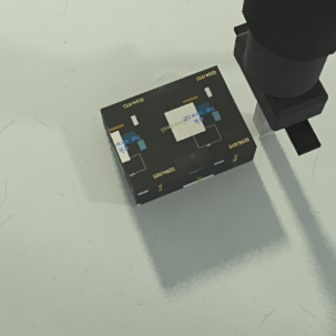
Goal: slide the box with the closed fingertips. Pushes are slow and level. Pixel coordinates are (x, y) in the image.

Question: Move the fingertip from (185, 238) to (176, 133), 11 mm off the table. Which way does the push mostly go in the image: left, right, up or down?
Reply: up

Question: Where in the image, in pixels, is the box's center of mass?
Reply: (177, 134)

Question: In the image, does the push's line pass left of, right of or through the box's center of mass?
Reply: Through it

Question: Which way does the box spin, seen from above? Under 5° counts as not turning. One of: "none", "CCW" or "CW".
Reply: none
